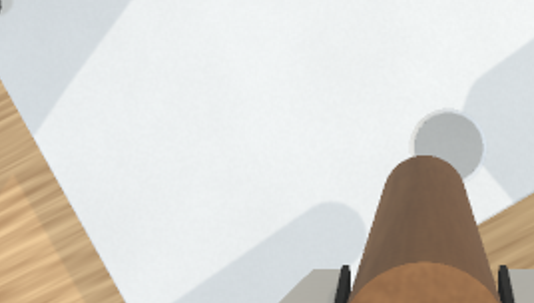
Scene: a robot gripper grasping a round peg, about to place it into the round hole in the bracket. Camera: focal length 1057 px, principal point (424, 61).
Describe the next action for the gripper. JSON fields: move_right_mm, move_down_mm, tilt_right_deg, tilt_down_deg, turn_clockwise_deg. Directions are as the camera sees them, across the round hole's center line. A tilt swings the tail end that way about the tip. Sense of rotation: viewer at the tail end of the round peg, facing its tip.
{"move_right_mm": 0.6, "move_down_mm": -4.9, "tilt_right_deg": -6, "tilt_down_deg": -1, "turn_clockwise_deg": 0}
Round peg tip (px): (424, 196)
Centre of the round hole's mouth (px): (448, 147)
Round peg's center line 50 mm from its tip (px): (424, 258)
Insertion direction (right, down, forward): [0.10, 0.01, 0.99]
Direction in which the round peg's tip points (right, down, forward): [0.00, 0.00, 1.00]

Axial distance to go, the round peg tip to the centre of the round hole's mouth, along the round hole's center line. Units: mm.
Hard to tell when looking along the axis: about 26 to 47 mm. A look from the side would settle it.
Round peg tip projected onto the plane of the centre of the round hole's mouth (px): (444, 173)
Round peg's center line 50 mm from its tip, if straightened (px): (376, 252)
